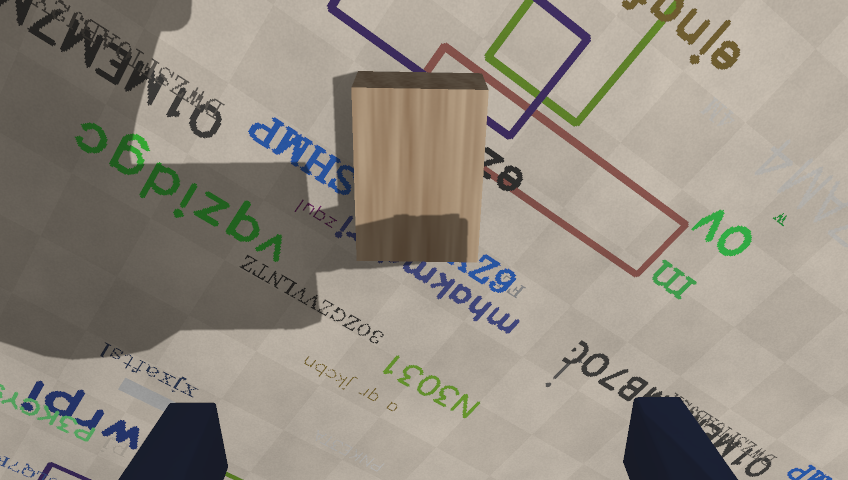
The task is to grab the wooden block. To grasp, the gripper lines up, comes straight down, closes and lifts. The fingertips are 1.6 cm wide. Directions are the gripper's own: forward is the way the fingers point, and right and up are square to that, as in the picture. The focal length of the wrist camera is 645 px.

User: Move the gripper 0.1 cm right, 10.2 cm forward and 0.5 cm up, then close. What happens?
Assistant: The fingers miss it, and close on air.

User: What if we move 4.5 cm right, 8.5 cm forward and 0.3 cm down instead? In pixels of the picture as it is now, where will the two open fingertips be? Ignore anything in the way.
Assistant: [451, 240] and [694, 237]

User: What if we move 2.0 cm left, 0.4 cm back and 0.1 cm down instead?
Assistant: [105, 456] and [522, 451]

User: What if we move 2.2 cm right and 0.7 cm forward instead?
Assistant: [350, 408] and [735, 404]

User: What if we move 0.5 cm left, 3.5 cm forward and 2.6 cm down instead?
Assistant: [258, 413] and [554, 410]
